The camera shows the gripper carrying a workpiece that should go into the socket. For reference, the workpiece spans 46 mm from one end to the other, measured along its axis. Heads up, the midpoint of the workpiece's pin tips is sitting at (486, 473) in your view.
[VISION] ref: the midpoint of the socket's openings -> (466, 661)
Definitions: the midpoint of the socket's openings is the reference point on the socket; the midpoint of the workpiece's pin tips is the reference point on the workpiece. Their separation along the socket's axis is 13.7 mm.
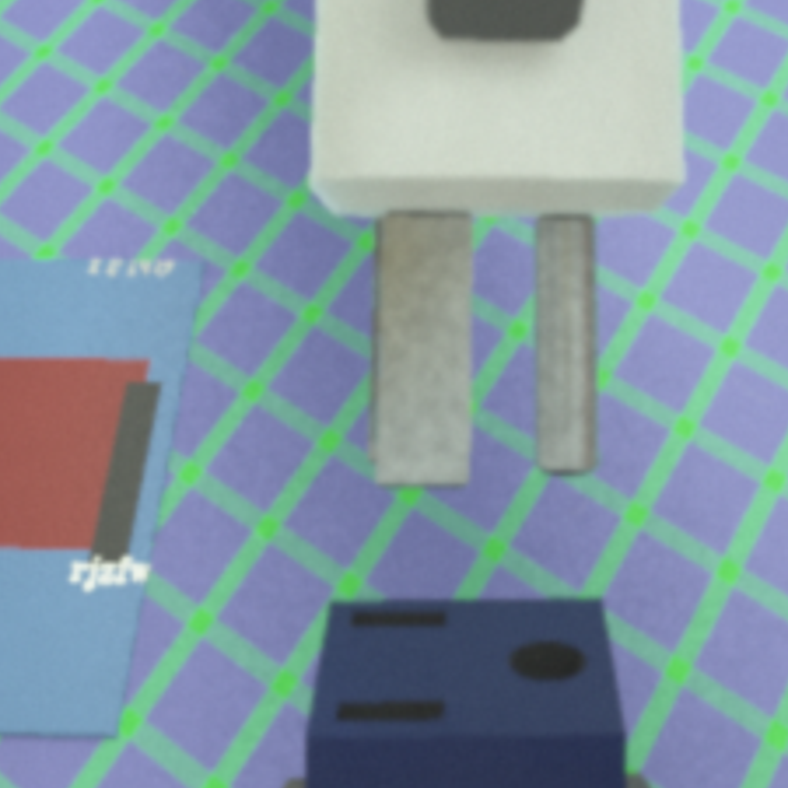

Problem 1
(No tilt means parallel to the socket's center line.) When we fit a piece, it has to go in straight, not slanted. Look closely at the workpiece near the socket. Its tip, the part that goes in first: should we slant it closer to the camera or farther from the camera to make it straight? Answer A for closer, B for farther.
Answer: B

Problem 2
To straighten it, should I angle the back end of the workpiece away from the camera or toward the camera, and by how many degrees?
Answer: Toward the camera, 14.4 degrees

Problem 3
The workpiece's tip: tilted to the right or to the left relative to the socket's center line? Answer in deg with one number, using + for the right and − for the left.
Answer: -0.3

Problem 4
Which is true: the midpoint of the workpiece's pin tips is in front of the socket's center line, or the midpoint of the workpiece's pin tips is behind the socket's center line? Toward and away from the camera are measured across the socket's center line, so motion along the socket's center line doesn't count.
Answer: in front

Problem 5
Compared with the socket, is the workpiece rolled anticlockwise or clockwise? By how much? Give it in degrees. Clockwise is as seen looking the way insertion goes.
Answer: anticlockwise, 5.9 degrees
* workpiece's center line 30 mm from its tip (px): (489, 53)
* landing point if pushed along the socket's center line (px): (485, 667)
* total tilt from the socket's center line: 14.4 degrees
